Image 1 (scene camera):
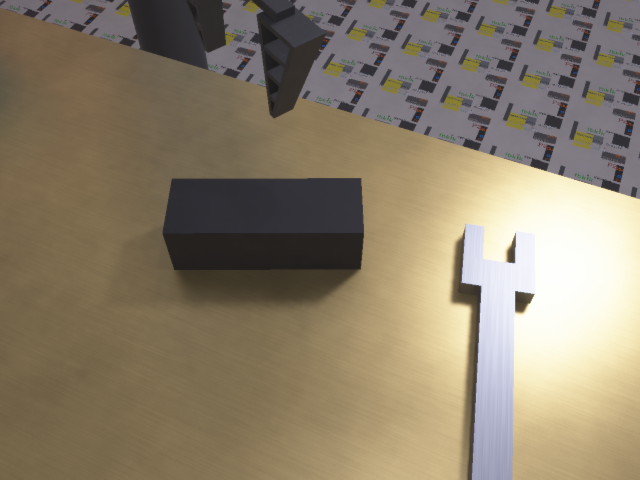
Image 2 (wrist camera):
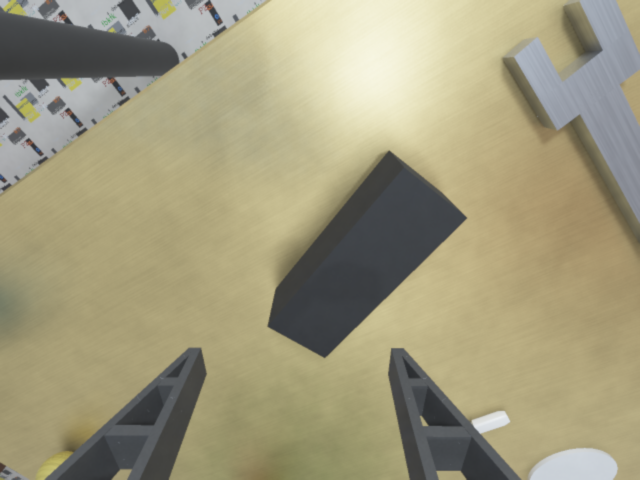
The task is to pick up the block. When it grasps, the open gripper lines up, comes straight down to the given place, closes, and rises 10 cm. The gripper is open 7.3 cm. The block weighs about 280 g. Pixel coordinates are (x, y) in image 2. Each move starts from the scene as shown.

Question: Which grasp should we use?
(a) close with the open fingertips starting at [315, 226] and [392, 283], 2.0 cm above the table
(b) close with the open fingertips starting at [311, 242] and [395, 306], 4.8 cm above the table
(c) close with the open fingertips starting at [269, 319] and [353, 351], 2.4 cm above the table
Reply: (a)

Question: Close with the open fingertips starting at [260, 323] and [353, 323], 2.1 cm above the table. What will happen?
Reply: It slips out as the fingers close.

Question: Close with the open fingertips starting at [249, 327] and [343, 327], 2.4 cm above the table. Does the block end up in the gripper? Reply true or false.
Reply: false

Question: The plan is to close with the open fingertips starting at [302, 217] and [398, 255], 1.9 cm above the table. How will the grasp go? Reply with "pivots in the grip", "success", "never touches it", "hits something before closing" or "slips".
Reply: hits something before closing

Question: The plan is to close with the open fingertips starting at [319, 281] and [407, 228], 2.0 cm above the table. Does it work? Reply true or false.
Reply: false

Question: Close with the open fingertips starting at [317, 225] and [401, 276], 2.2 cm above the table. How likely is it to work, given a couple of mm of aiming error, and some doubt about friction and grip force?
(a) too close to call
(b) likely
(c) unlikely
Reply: b
